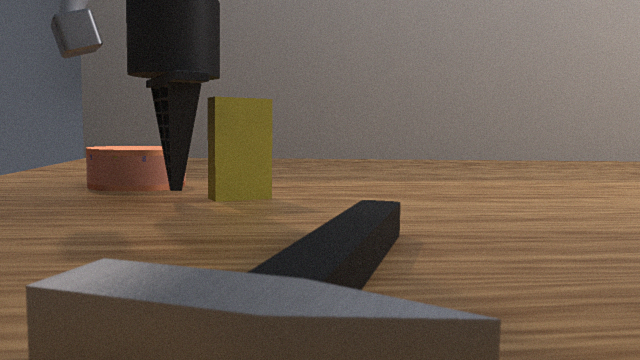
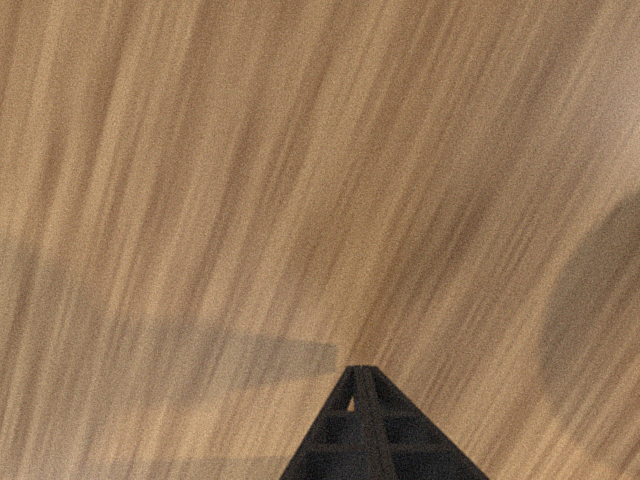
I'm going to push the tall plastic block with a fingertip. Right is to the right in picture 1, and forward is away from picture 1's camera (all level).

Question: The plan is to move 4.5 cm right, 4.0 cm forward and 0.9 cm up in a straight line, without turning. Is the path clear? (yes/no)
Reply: no
